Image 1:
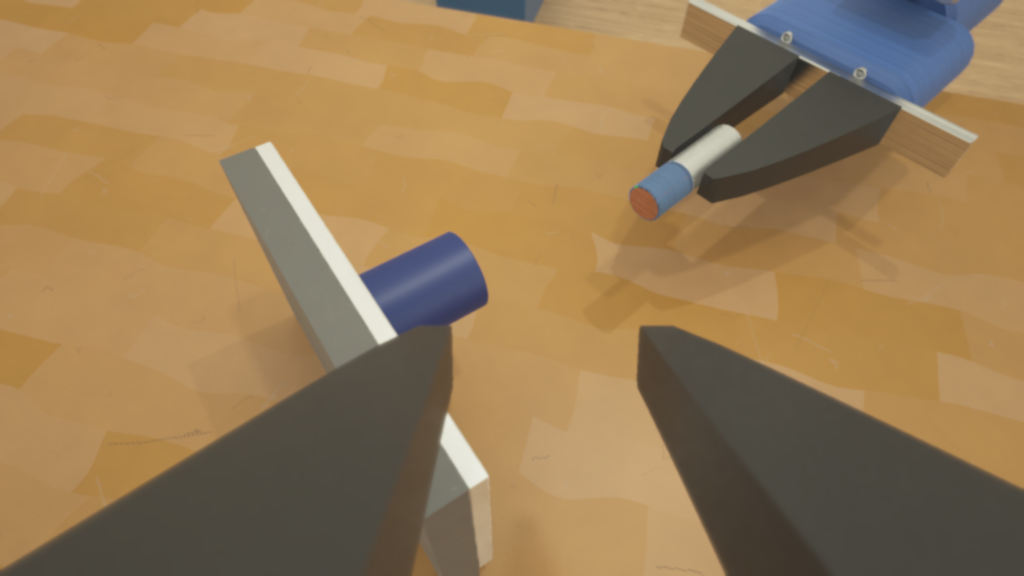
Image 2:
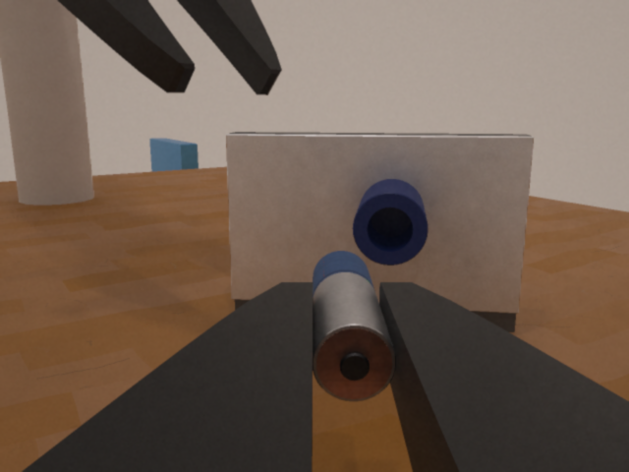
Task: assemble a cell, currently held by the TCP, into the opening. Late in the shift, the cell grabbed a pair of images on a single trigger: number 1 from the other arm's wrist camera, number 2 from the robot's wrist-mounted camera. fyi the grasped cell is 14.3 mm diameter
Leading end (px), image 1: (643, 204)
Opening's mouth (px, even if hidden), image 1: (466, 268)
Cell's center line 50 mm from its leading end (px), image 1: (727, 141)
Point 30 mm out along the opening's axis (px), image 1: (540, 231)
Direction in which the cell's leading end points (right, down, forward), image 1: [-0.74, 0.54, -0.40]
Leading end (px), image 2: (340, 277)
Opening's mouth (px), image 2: (389, 229)
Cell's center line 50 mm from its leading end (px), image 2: (354, 364)
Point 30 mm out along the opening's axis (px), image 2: (388, 250)
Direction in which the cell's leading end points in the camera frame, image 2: [0.00, -0.23, 0.97]
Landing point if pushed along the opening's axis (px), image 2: (359, 222)
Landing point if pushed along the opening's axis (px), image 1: (485, 287)
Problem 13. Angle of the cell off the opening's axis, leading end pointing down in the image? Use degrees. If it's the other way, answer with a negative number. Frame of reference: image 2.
0
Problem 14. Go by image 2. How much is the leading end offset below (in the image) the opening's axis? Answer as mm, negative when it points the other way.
-2.2
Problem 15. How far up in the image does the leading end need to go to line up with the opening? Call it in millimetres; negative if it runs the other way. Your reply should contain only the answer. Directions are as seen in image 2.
-2.2
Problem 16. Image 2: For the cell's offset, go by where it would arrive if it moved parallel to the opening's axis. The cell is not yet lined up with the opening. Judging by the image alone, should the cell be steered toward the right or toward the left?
Toward the right
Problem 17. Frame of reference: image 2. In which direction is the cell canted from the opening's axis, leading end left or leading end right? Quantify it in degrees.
Left, 8°
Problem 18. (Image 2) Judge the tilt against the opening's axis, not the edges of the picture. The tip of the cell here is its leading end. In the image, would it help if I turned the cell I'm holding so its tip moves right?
Yes
